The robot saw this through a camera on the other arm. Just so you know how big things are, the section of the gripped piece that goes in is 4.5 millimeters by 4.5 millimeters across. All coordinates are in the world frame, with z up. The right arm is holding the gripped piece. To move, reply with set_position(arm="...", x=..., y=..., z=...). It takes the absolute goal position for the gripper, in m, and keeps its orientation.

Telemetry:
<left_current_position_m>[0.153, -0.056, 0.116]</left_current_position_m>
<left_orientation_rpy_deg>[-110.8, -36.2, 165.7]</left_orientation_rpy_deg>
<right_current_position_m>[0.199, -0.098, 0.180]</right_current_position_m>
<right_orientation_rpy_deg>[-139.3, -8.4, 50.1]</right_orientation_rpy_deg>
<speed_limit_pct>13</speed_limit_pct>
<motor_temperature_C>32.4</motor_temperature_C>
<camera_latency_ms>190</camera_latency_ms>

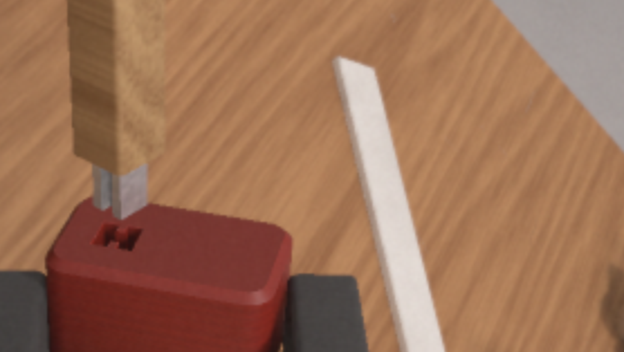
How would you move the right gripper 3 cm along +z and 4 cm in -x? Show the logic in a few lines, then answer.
Now at [0.199, -0.098, 0.180]
Move by [-0.040, 0.000, 0.030]
x: 0.199 - 0.040 = 0.159
y: -0.098 + 0.000 = -0.098
z: 0.180 + 0.030 = 0.210
Answer: set_position(arm="right", x=0.159, y=-0.098, z=0.210)
